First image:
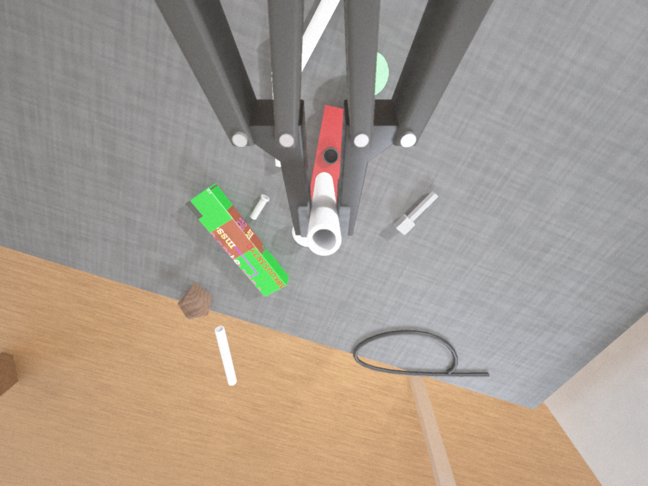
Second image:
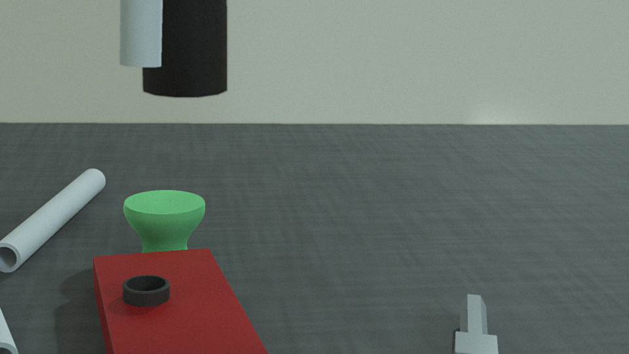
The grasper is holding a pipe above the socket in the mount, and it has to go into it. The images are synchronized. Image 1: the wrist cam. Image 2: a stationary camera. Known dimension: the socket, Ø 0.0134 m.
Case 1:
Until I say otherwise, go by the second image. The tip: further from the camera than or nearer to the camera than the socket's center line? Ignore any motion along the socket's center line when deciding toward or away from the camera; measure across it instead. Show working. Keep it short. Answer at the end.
Tip at [140, 65], socket at [146, 283]
Gap along the axis ≈ 76.7 mm
Pushed straight in, it lands at [143, 291]
Its miss has a component of 8.0 px nearer to the camera
Scale that way ≈ 1.16 px/mm
Offset = 8.0 / 1.16 = 6.9 mm
So: nearer
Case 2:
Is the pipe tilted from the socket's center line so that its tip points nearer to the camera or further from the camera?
nearer
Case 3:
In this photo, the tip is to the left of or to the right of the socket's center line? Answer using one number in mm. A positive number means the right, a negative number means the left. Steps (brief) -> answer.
Tip at [140, 65], socket at [146, 283]
Gap along the axis ≈ 76.7 mm
Pushed straight in, it lands at [143, 291]
Its miss has a component of 2.5 px to the left
Scale that way ≈ 2.99 px/mm
Offset = 2.5 / 2.99 = 0.8 mm
So: -0.8
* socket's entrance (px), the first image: [330, 156]
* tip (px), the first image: [323, 181]
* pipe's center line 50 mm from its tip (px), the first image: [323, 198]
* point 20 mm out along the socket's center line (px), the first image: [330, 159]
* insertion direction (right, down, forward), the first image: [0.05, -0.44, 0.90]
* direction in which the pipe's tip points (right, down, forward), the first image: [0.00, -0.40, 0.92]
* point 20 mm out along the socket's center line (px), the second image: [145, 228]
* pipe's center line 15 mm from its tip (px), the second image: [141, 16]
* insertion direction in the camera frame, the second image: [-0.04, 0.96, 0.28]
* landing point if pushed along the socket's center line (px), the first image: [327, 162]
